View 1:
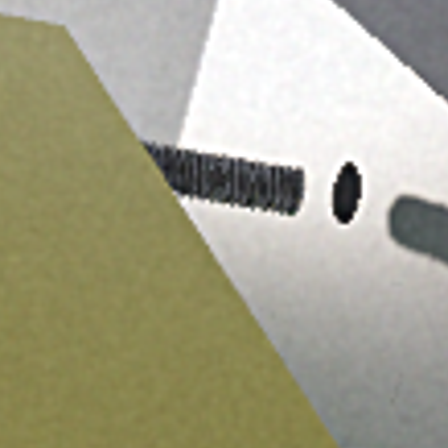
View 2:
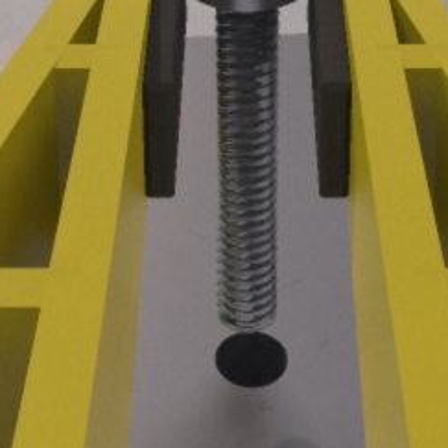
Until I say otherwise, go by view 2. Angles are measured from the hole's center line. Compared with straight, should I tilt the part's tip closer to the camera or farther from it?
Farther from the camera.
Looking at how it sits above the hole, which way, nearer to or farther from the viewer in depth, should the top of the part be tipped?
Toward the viewer
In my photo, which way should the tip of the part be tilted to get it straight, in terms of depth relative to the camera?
Away from the camera
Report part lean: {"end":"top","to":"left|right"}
{"end":"top","to":"left"}
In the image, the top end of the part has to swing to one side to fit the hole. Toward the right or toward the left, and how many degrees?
Toward the right, 2°
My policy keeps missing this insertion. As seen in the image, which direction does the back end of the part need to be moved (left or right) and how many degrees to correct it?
Right, 2 degrees
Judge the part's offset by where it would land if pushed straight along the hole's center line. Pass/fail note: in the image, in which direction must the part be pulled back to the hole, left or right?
Right
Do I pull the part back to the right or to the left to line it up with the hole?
right
